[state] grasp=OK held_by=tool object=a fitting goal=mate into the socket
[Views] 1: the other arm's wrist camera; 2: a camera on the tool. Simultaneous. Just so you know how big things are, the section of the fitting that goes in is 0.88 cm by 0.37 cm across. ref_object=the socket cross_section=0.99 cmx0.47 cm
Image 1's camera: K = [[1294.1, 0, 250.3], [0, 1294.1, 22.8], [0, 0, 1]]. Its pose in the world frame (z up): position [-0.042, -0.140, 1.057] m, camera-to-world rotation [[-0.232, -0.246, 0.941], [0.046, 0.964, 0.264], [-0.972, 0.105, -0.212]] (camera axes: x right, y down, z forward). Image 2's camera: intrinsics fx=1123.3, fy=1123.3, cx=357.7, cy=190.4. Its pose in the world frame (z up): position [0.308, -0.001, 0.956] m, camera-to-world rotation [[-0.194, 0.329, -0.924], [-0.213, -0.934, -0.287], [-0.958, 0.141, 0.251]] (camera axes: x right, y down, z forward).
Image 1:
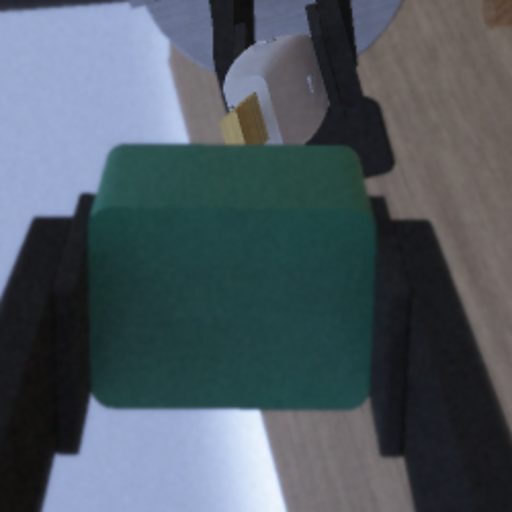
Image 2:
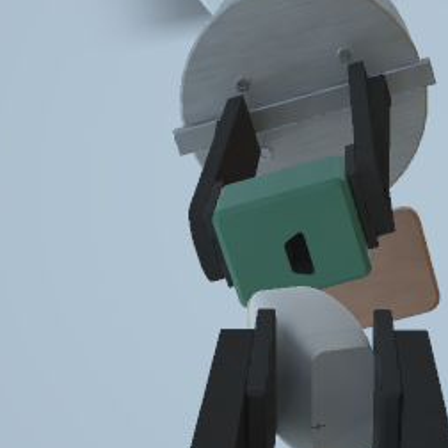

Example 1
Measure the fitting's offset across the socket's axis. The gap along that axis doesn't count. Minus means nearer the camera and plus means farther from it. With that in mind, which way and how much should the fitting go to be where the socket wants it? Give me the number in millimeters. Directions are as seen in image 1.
-13.5 mm

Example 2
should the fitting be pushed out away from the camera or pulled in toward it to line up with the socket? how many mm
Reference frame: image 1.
pulled in toward the camera, 13.5 mm

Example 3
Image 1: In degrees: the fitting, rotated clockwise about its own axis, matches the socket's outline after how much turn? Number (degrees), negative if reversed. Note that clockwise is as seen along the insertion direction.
-17

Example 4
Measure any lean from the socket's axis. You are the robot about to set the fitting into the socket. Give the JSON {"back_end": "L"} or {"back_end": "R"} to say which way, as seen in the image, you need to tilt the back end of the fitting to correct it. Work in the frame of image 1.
{"back_end": "L"}

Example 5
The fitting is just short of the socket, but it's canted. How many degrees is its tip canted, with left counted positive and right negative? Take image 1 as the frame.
+21°
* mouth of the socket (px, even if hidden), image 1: (238, 213)
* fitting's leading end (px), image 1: (233, 136)
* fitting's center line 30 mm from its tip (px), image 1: (290, 82)
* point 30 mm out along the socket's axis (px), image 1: (238, 126)
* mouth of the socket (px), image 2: (298, 255)
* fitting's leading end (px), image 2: (258, 317)
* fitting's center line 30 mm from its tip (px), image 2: (324, 385)
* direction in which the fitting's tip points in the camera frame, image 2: [-0.37, -0.19, 0.91]
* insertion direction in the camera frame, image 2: [-0.02, -0.29, 0.96]
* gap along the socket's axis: 62.5 mm
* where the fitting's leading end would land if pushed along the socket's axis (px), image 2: (276, 197)
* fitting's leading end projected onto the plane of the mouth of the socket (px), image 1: (231, 316)
